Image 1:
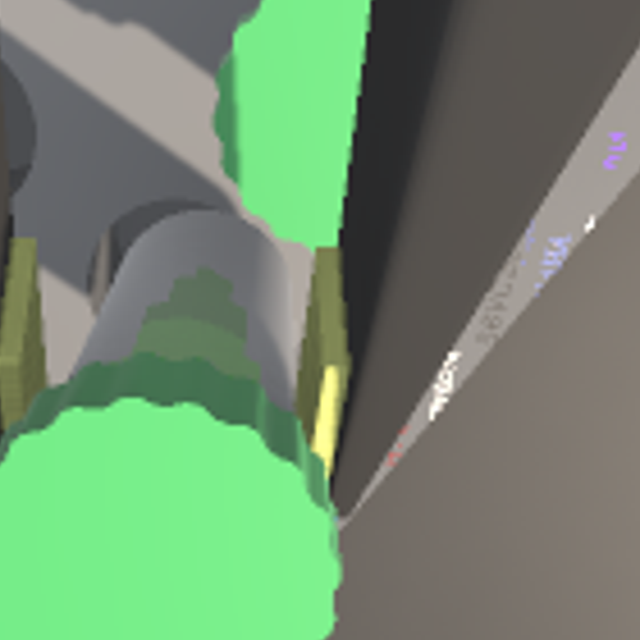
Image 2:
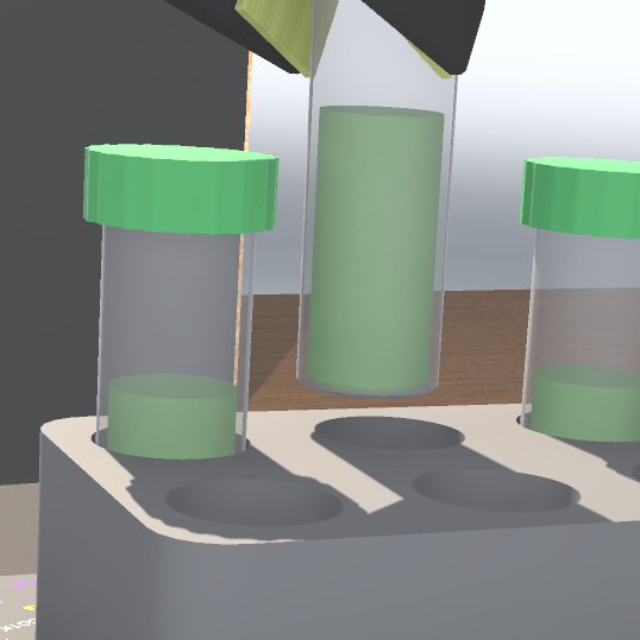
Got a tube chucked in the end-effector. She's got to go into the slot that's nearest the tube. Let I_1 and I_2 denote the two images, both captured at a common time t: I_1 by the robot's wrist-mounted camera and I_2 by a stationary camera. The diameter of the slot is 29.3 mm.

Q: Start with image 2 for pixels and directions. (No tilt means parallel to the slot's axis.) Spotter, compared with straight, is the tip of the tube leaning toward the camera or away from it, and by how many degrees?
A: Away from the camera, 1.5°
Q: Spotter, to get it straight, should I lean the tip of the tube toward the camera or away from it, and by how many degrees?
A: Toward the camera, 1.5°
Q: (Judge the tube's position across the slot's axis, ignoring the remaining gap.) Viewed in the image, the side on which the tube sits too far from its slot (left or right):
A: Left
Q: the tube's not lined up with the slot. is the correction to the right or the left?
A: to the right
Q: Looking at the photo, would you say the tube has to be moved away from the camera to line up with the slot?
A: No
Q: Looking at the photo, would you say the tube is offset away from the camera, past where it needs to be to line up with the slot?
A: Yes
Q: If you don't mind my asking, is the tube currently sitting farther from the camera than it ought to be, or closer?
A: farther
